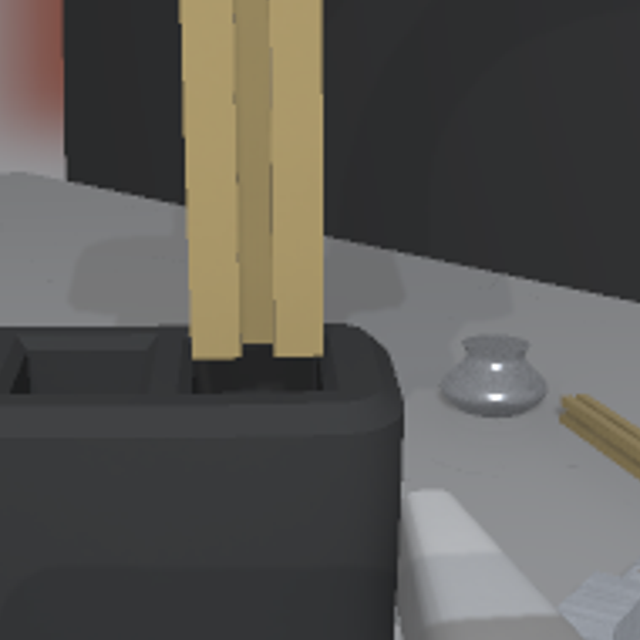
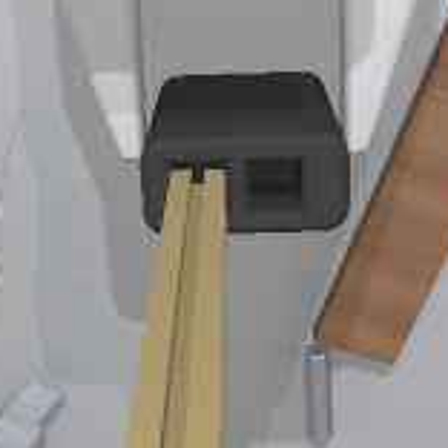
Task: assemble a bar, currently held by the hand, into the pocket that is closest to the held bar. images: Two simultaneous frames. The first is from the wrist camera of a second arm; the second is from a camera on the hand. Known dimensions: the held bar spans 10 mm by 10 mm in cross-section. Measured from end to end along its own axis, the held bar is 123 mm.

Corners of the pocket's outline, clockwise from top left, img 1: x=194, y=337, x=316, y=335, x=325, y=385, x=190, y=388
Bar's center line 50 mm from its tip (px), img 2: x=189, y=305
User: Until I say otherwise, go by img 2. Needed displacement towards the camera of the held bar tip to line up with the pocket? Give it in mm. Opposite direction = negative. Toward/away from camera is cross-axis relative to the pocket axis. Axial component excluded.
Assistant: 0.0
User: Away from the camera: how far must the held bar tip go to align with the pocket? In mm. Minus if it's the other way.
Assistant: 0.0
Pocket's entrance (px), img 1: x=256, y=360
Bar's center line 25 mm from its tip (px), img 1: x=250, y=21
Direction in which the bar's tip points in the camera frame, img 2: [-0.02, -0.39, 0.92]
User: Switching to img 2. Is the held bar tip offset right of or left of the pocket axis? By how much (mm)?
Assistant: 0.0 mm
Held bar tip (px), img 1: x=256, y=333
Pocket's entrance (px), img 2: x=199, y=190
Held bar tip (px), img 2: x=199, y=194
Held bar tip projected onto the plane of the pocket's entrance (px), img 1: x=256, y=360
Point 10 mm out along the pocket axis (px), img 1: x=254, y=243
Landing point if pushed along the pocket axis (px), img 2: x=199, y=190
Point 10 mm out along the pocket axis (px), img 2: x=198, y=207
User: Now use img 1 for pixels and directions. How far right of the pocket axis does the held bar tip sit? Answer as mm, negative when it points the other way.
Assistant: 0.0
